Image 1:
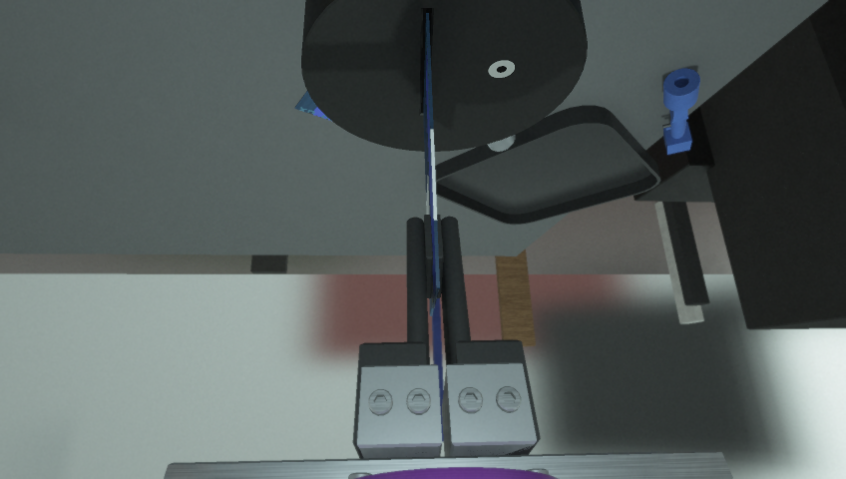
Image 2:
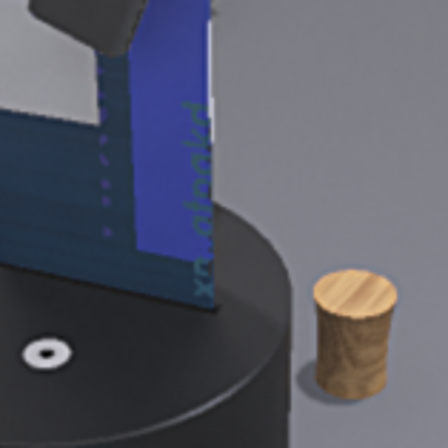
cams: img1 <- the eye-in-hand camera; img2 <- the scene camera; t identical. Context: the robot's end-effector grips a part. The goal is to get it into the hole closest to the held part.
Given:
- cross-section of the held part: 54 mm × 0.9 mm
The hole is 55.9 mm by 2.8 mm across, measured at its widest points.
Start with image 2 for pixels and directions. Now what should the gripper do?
It's lined up and straight, so guide it straight in.
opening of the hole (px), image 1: (425, 70)
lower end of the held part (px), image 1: (425, 71)
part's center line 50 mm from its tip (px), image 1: (430, 196)
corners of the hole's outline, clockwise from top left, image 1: (423, 9), (431, 9), (427, 114), (421, 114)
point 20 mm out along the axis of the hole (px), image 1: (427, 117)
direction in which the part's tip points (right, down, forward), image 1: [-0.02, -0.95, 0.31]
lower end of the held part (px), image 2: (101, 283)
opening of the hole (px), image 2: (101, 283)
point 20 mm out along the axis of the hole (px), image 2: (96, 208)
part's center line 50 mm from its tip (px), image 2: (89, 85)
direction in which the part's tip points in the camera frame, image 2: [0.08, 0.84, 0.54]
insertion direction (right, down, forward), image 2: [0.08, 0.84, 0.54]
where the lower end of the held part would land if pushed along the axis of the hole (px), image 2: (101, 283)
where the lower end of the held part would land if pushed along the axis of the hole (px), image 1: (425, 70)
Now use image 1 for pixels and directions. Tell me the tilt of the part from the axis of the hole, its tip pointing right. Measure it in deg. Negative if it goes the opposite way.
0
